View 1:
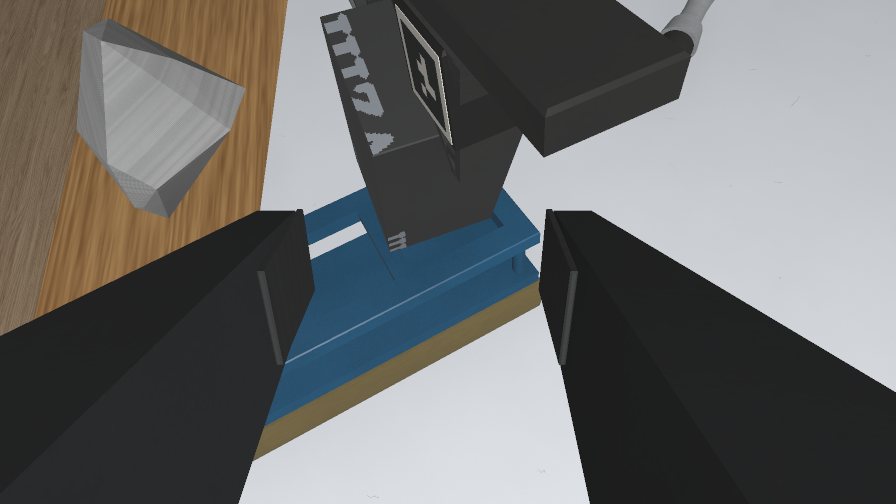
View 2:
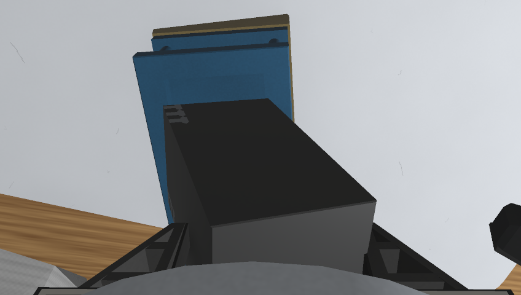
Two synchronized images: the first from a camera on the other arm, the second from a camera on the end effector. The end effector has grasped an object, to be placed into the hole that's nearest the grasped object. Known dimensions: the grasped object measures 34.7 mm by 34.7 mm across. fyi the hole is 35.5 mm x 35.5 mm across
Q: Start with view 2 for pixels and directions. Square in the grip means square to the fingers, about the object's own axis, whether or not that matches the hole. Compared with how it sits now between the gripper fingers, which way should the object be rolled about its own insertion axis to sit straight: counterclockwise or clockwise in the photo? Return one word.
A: counterclockwise

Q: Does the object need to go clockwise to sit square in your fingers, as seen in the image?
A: No

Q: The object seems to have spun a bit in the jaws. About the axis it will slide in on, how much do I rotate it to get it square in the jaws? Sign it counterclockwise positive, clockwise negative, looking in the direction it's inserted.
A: 5°

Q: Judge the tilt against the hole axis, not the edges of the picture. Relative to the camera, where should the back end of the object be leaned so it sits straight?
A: Away from the camera

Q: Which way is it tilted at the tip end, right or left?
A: left

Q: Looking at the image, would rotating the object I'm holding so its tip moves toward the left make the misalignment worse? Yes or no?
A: Yes

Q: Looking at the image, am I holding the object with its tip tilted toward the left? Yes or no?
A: Yes

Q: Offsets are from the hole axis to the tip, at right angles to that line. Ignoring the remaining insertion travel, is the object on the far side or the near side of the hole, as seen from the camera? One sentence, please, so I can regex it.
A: It is on the far side.

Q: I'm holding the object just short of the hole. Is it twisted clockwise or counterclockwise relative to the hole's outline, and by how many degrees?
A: Clockwise, 7 degrees.

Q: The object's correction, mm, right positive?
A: -2.0 mm

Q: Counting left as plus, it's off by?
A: -2.0 mm
